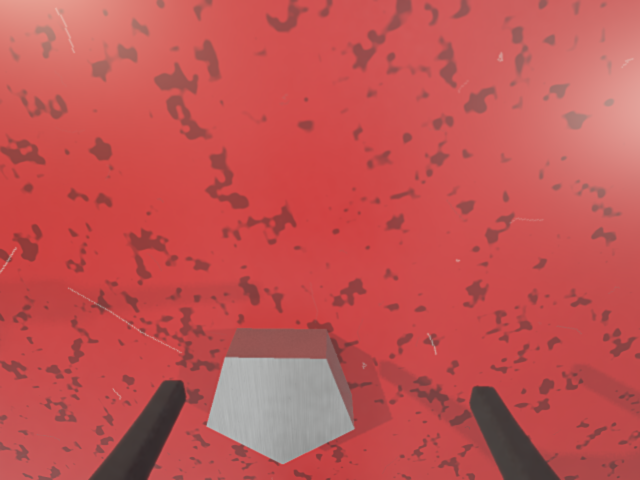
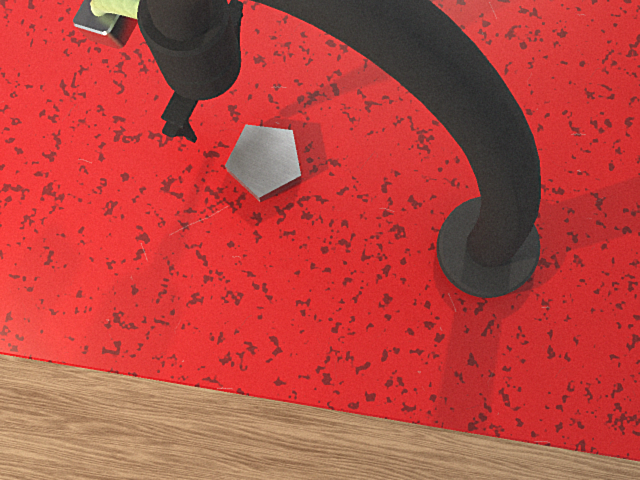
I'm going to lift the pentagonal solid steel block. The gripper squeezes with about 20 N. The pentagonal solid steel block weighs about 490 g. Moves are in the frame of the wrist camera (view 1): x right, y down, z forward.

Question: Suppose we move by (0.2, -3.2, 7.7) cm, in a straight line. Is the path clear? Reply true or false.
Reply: false

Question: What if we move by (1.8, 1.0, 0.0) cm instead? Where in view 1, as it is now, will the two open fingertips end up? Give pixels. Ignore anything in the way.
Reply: (249, 427) and (536, 433)

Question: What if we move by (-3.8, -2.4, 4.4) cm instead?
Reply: (133, 283) and (326, 285)
